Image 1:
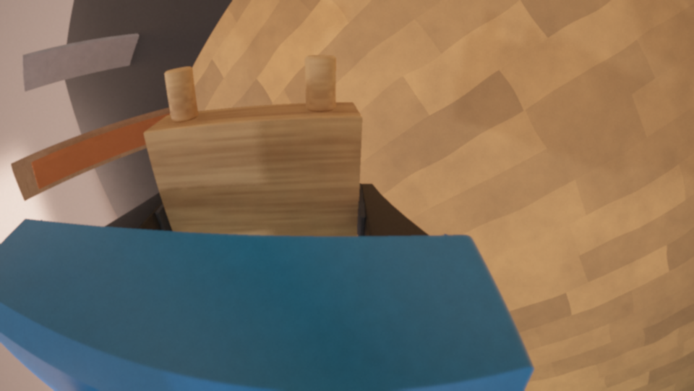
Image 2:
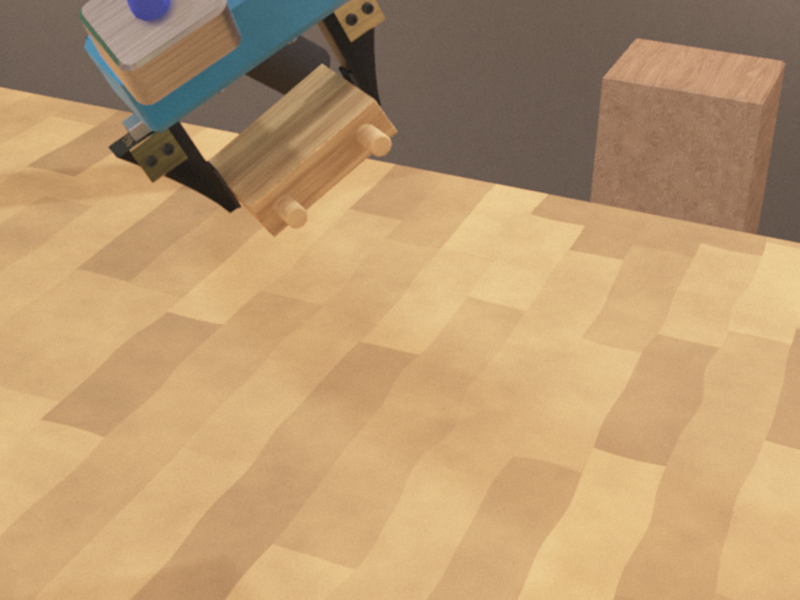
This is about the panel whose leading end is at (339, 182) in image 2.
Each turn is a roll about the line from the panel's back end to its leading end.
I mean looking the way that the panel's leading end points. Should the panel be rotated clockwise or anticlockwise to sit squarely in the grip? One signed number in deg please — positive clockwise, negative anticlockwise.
-5.5
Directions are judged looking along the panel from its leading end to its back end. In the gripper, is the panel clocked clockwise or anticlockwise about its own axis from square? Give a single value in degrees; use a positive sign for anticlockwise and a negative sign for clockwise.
5.5
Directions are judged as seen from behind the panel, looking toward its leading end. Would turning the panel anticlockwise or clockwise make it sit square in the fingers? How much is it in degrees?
anticlockwise, 5.5°
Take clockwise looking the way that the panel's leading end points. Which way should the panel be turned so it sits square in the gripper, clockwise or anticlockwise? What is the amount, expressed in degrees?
anticlockwise, 5.5°
